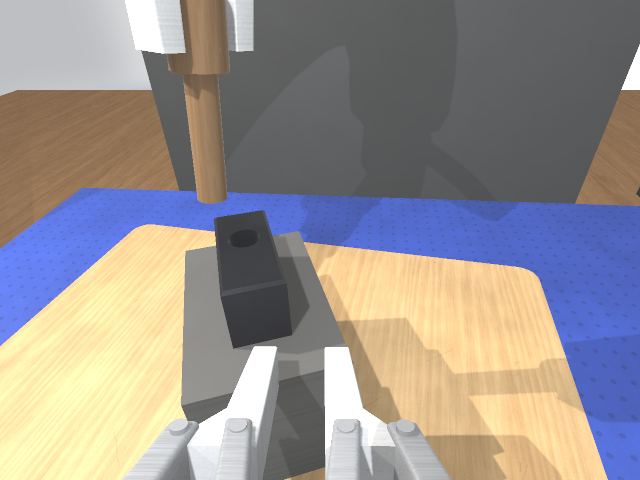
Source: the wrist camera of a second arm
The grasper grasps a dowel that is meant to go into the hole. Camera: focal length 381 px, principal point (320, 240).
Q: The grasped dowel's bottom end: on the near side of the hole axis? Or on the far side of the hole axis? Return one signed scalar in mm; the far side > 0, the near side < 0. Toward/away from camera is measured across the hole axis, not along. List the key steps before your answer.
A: Lower end at (212, 197), hole at (244, 238)
Gap along the axis ≈ 19.6 mm
Pushed straight in, it lands at (220, 233)
Its miss has a component of 9.4 px to the far side
Scale that way ≈ 1.13 px/mm
Offset = 9.4 / 1.13 = 8.3 mm
So: 8.3
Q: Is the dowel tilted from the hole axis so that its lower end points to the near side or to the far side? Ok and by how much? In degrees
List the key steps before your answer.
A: If it were straight, the dowel would be seen about 63° from end-on
It's seen about 66° from end-on
Its top leans 66 - 63 = 3° to the far side, so its lower end points to the near side
So: Near side, 3°
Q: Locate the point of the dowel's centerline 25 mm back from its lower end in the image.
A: (207, 143)
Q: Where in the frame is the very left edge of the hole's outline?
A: (228, 241)
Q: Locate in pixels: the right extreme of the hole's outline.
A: (259, 235)
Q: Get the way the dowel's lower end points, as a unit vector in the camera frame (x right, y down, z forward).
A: [-0.05, 0.86, 0.50]
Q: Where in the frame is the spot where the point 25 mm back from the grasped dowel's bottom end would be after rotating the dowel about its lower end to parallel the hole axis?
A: (201, 145)
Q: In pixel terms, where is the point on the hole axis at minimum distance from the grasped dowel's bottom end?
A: (237, 202)
